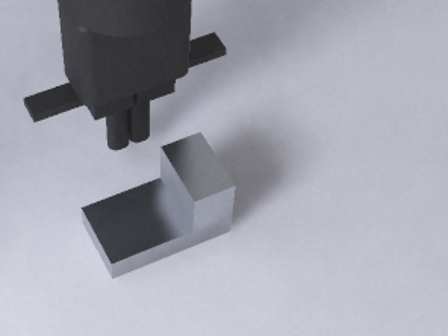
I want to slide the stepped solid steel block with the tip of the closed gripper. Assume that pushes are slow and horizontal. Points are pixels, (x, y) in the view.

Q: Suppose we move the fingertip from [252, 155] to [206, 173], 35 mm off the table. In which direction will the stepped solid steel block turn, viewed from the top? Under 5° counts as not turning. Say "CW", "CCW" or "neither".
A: neither
